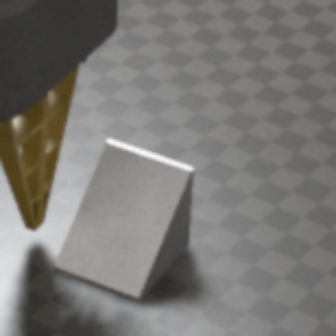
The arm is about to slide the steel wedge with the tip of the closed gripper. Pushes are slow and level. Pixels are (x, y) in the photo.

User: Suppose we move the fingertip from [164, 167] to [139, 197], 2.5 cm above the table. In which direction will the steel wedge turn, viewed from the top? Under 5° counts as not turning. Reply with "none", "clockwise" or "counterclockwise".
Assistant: none
